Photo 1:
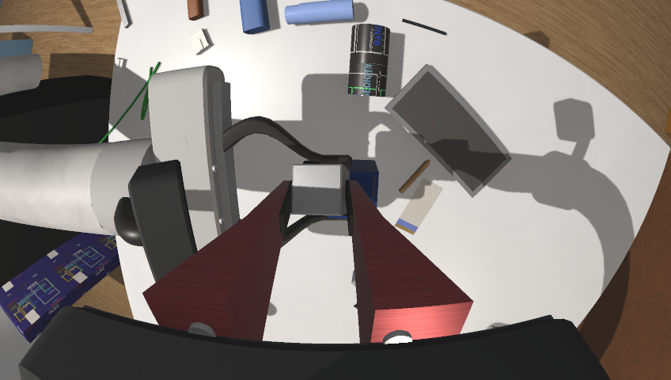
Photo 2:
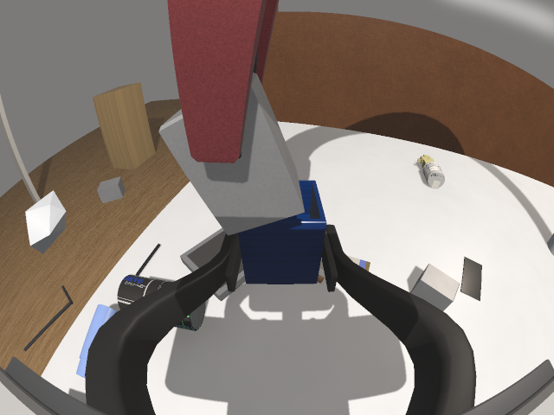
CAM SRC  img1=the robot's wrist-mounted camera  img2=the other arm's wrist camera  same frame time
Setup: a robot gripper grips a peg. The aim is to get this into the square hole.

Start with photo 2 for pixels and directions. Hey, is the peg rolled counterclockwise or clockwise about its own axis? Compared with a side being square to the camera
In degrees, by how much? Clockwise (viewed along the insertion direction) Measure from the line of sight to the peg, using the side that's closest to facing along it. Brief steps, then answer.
Across its tip, its midline runs from (235, 211) to (298, 190)
Square to the camera, that would run from (235, 217) to (296, 185)
So it's rolled about 17° clockwise
Final answer: Clockwise, 17°
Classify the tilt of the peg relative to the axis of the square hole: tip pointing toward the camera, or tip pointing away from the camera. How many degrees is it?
Away, 5°
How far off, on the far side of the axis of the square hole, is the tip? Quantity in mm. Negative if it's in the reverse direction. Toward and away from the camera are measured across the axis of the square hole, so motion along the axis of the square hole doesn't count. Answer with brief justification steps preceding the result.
Photo 2: tip at (265, 201), square hole at (281, 198)
Photo 1: tip at (329, 191), square hole at (352, 196)
Let g be the gap along the axis, d the offset away from photo 2's camera, and s the offset to the right in photo 2
s ≈ -5.2 mm
In photo 2 it looks -1.0 mm out along the axis: 0.85 g + 0.53 d + 0.02 s = -1.0
In photo 1 it looks -13.0 mm across the axis (right is positive): 1.0 d + 0.01 s = -13.0
Solving: g = 7.0 mm, d = -12.9 mm
Final answer: -12.9
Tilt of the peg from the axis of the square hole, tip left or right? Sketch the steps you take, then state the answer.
Tip at (265, 201)
10 mm back along its center line: (252, 175)
If it were straight, that would be at (264, 171)
The difference has a component of 12.4 px left
At about 3.53 px/mm, that's 12.4 / 3.53 = 3.5 mm
Its back end leans asin(3.5 / 10) = 20° that way, so its tip points right
Final answer: Right
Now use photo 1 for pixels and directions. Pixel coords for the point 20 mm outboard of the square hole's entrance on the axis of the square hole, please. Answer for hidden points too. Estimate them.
(352, 209)
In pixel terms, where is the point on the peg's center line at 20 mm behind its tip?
(322, 190)
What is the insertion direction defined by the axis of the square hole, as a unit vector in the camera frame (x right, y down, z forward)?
[0.07, -0.33, 0.94]
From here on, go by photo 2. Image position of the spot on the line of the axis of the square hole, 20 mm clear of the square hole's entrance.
(281, 146)
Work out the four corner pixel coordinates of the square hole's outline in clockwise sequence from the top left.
(250, 181), (312, 181), (320, 218), (242, 218)
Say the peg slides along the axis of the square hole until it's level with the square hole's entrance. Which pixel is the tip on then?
(266, 219)
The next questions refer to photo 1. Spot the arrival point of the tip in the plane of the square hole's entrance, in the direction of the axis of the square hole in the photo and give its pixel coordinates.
(330, 187)
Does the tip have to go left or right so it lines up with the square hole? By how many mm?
Right, 13.6 mm
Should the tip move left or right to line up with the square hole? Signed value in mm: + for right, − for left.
13.6
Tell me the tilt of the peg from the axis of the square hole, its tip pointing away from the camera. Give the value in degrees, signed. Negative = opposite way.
20
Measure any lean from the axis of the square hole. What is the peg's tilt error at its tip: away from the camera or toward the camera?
The tip is off by 20° away from the camera.
